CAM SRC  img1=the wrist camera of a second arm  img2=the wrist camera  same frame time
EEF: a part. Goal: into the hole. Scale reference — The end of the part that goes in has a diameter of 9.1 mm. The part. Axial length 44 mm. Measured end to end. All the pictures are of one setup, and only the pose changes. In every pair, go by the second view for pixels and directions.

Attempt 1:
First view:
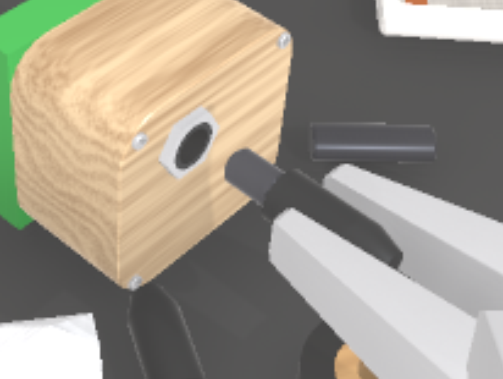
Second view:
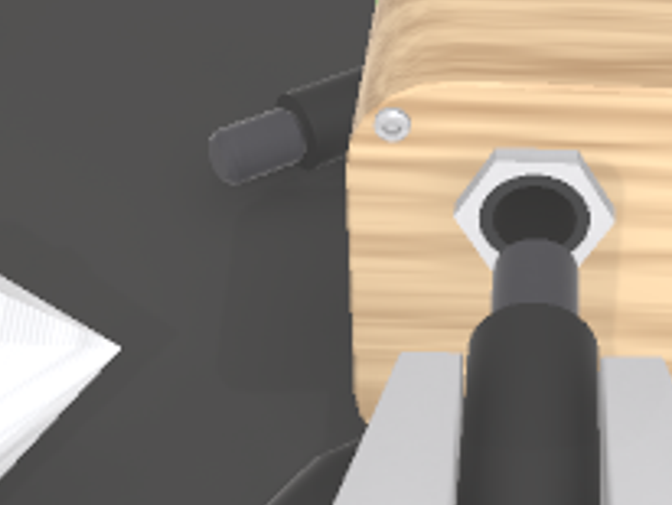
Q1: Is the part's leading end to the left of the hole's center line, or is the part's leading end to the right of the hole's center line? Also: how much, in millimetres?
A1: right, 0.3 mm
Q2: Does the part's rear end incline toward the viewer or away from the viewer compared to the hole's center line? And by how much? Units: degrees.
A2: 0°
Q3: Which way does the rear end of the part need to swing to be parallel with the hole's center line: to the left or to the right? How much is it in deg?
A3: 0°
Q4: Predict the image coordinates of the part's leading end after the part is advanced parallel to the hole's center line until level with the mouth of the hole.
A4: (537,198)

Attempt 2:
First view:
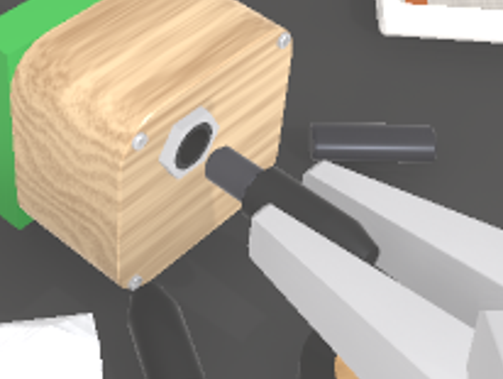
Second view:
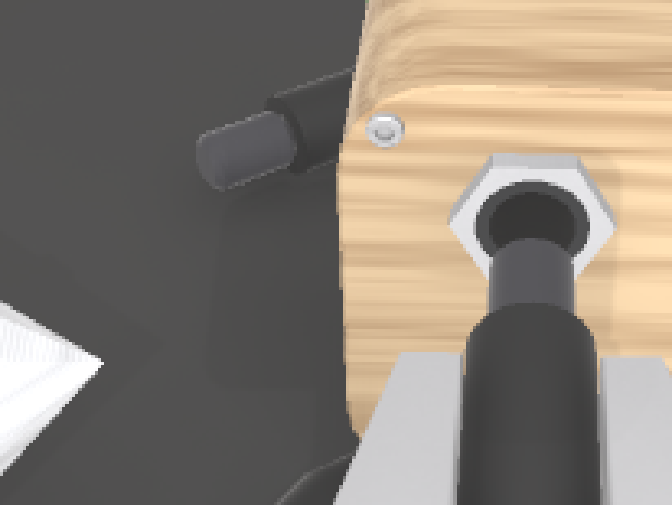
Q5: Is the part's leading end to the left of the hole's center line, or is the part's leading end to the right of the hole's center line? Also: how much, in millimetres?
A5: 0.0 mm
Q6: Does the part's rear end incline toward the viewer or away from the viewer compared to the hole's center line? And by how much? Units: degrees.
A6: 0°
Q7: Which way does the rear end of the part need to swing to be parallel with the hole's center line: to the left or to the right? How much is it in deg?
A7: 0°
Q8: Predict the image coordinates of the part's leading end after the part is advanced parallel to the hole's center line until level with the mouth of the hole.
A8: (532,227)

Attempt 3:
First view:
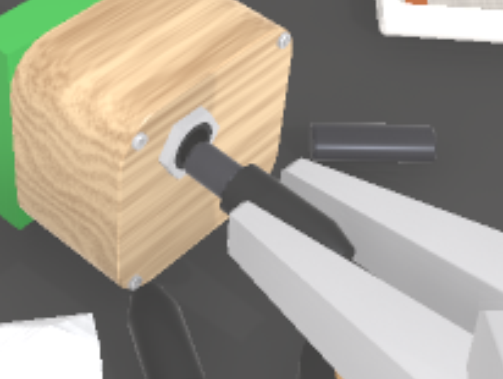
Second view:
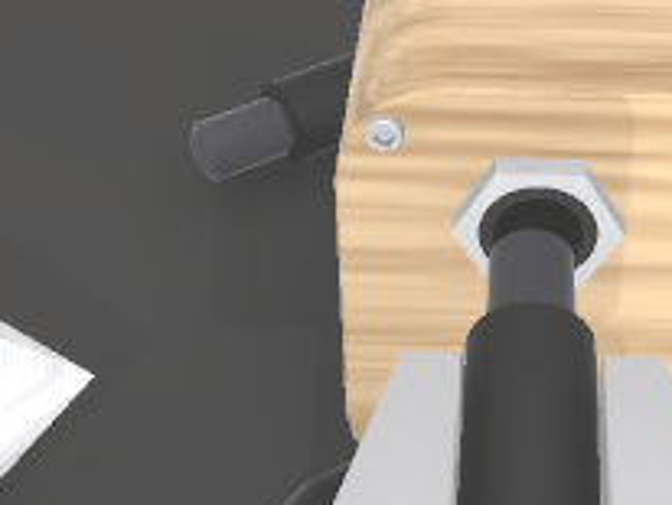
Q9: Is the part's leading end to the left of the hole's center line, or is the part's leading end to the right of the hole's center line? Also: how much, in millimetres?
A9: left, 0.7 mm
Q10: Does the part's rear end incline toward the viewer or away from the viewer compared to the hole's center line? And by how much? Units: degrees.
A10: away, 3°
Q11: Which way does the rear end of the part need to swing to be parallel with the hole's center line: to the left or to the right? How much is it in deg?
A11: 0°
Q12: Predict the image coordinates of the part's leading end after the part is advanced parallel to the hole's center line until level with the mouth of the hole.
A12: (531,247)

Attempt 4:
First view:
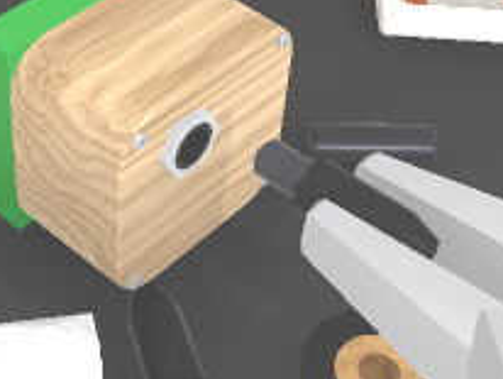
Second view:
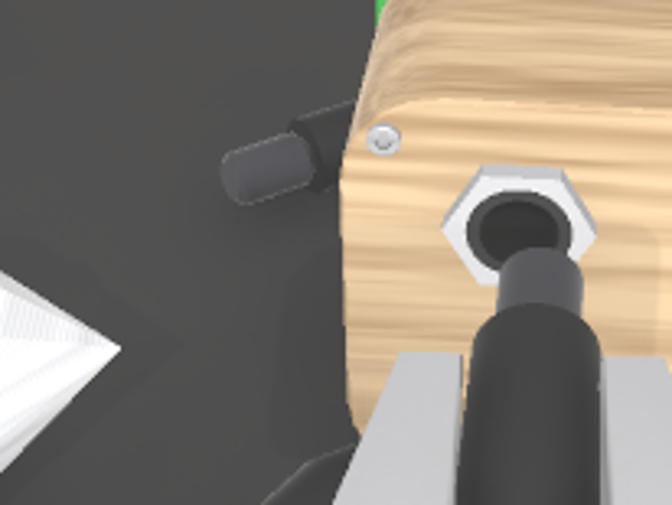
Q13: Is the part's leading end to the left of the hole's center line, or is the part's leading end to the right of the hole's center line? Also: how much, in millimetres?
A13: right, 2.9 mm
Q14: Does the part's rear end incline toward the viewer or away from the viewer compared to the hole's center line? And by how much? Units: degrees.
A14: toward, 2°
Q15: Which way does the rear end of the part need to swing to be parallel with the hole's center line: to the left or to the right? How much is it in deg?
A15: 0°
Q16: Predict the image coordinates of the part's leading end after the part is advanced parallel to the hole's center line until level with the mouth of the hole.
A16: (547,183)

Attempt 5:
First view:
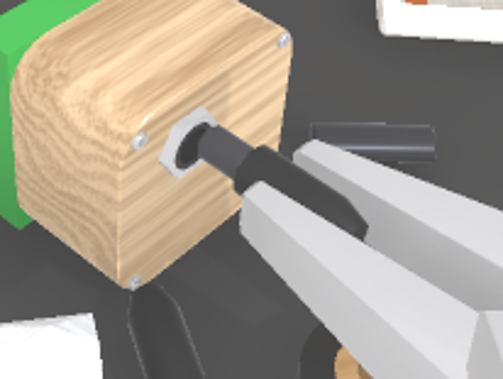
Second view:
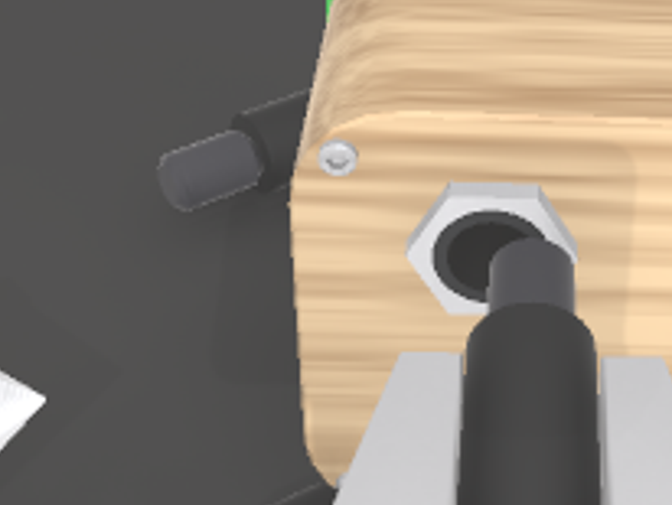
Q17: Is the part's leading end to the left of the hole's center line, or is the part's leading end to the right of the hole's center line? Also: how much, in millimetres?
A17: right, 4.3 mm
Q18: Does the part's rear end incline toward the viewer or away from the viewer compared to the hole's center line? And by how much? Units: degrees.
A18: 0°
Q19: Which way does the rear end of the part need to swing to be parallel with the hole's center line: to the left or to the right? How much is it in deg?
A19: 0°
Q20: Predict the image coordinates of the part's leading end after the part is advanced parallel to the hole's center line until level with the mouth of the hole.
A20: (532,262)
